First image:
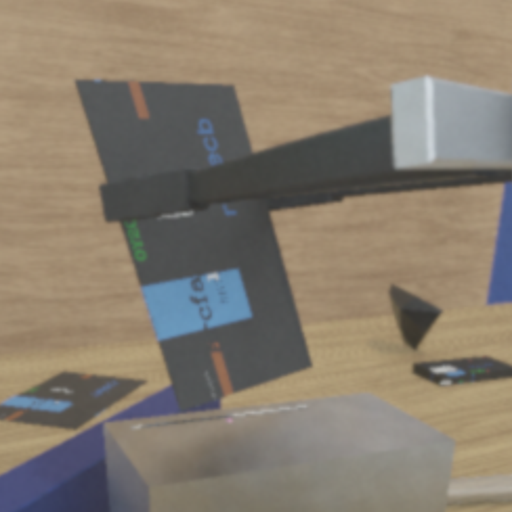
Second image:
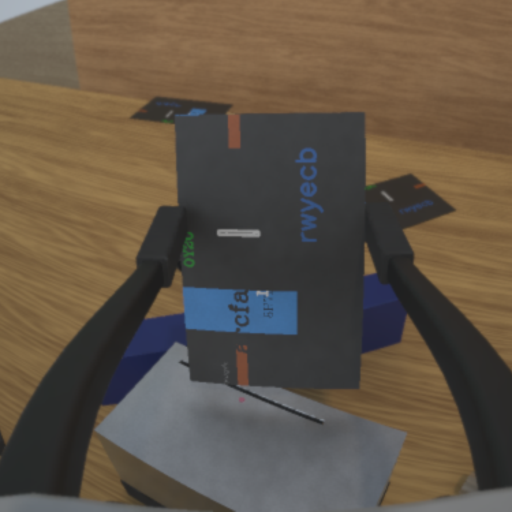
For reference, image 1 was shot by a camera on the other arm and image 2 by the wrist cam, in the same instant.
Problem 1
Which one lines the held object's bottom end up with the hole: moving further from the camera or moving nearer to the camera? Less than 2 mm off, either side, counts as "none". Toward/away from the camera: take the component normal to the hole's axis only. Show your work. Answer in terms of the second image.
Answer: The second image: tip at (273, 386), hole at (247, 391)
The first image: tip at (252, 387), hole at (224, 416)
Let g be the gap along the axis, d the offset away from the second image's camera, and s the offset to the right in the second image
s ≈ 8.4 mm
In the second image it looks 0.9 mm out along the axis: 0.57 g + 0.82 d - 0.03 s = 0.9
In the first image it looks 8.6 mm out along the axis: 0.94 g + 0.2 d + 0.26 s = 8.6
Solving: g = 7.7 mm, d = -3.9 mm
Final answer: Further

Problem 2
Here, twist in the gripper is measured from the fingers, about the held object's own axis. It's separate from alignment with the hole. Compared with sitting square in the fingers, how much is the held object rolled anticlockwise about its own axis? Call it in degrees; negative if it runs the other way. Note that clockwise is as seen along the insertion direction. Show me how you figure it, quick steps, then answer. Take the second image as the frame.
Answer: Across its tip, its midline runs from (194, 381) to (355, 388)
Square in the fingers, that would run from (192, 386) to (354, 383)
So it's rolled about 7° clockwise
Final answer: -7

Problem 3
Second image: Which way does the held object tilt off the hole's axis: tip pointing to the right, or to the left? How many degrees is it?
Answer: 1° left

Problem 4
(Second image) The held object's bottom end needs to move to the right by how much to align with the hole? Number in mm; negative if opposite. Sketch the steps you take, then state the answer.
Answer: Tip at (273, 386), hole at (247, 391)
Gap along the axis ≈ 7.6 mm
Pushed straight in, it lands at (273, 399)
Its miss has a component of 25.8 px to the right
Scale that way ≈ 3.06 px/mm
Offset = 25.8 / 3.06 = 8.4 mm
Final answer: -8.4

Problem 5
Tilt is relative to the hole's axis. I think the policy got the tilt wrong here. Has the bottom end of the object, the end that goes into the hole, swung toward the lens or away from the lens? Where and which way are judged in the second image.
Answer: toward

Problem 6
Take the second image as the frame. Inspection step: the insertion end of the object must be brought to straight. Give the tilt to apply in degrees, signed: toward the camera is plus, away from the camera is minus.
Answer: -23°

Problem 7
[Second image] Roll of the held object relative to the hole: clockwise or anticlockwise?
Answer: Anticlockwise
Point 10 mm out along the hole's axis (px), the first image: (224, 383)
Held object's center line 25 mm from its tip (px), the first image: (227, 303)
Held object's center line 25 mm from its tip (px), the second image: (271, 317)
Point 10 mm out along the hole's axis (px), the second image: (246, 374)
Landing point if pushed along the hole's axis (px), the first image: (251, 412)

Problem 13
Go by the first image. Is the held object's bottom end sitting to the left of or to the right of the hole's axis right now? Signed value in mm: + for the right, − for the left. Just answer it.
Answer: +8.0

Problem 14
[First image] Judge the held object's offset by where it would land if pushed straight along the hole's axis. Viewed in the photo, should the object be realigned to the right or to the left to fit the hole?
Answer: Left
